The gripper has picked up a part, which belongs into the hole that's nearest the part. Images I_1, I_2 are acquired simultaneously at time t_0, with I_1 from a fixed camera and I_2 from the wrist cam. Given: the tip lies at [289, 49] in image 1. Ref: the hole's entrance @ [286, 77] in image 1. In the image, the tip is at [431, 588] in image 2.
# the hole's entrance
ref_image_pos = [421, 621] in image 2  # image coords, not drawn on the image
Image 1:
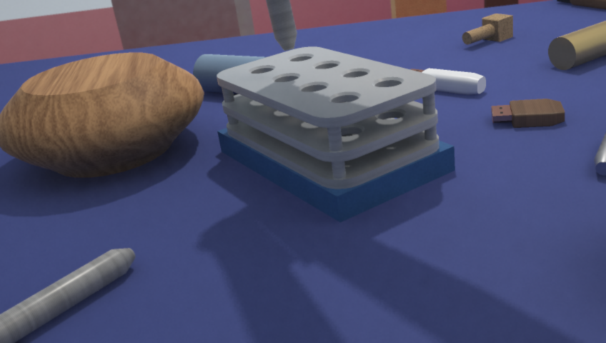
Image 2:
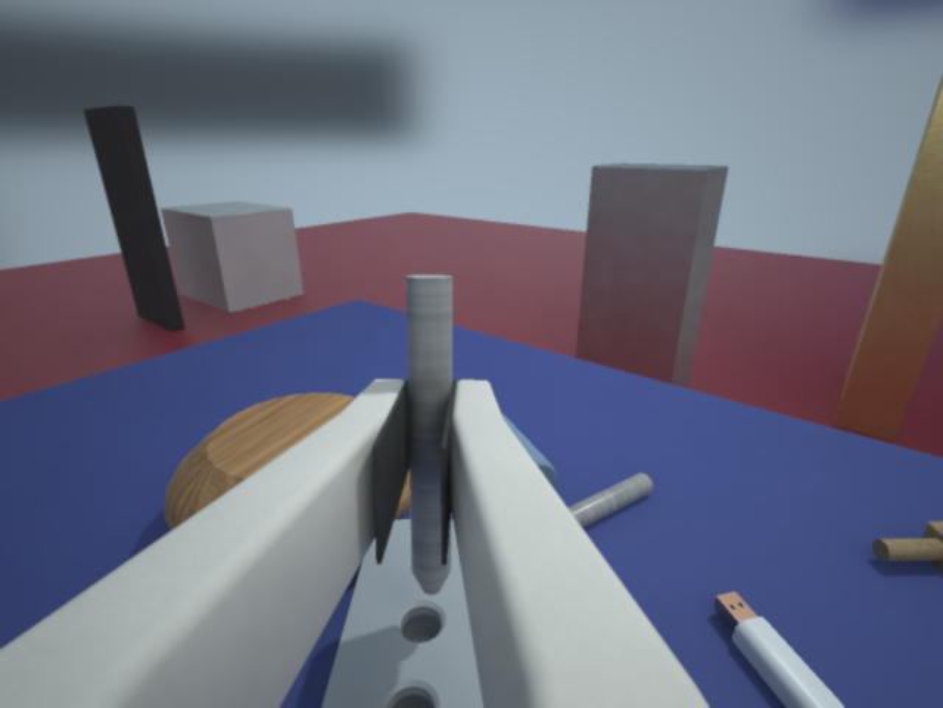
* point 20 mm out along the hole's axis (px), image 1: [279, 33]
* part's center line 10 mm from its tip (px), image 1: [283, 27]
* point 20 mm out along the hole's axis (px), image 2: [418, 563]
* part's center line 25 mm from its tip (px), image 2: [431, 499]
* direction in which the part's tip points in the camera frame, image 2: [-0.01, 0.98, 0.22]
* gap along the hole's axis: 0.0123 m
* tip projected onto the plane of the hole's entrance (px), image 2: [433, 623]
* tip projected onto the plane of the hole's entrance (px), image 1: [292, 75]
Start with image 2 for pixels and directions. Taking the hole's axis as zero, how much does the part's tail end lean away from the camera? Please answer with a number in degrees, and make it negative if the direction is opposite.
10
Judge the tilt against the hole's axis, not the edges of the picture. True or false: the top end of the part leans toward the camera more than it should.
False
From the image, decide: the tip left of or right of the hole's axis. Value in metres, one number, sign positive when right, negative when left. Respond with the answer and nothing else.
0.0031
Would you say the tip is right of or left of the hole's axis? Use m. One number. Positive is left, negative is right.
-0.0031
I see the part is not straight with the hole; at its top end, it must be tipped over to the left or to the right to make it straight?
It must be tipped to the left.
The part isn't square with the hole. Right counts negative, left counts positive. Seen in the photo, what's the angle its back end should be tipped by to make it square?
2°
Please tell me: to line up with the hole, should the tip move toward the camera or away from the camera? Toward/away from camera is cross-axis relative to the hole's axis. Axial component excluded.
away
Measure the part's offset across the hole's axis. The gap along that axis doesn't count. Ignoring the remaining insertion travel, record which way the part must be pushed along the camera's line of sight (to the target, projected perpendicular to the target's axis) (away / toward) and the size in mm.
Away, 1.1 mm
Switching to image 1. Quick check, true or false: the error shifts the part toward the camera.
False
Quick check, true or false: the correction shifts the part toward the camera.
True
